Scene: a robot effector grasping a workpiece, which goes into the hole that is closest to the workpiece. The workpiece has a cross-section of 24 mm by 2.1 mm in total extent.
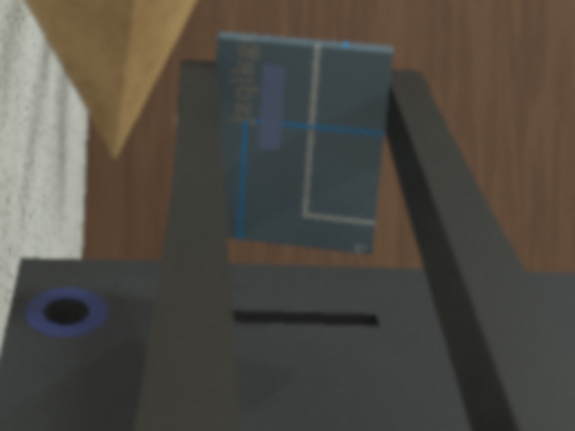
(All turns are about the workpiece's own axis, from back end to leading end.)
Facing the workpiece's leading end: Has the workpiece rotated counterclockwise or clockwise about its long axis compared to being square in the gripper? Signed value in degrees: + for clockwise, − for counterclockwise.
-11

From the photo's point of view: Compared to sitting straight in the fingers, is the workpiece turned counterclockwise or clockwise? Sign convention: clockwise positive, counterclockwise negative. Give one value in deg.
11

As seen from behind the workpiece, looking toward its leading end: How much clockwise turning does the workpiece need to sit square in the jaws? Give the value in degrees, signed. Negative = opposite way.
-11
